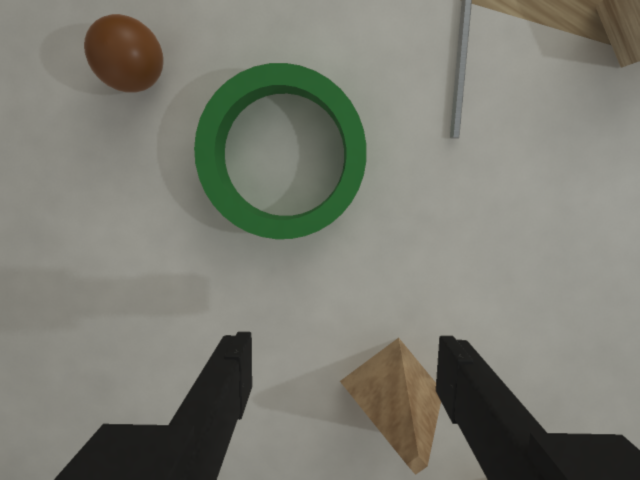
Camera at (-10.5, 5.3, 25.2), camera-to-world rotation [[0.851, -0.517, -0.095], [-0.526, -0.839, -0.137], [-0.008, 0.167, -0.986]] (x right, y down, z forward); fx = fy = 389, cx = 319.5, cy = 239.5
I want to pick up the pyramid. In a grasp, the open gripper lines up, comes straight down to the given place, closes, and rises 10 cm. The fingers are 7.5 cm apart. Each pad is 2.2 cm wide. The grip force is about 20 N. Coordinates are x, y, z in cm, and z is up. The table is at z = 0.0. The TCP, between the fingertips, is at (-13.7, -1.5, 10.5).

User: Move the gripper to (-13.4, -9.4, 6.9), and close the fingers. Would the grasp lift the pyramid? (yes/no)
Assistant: yes
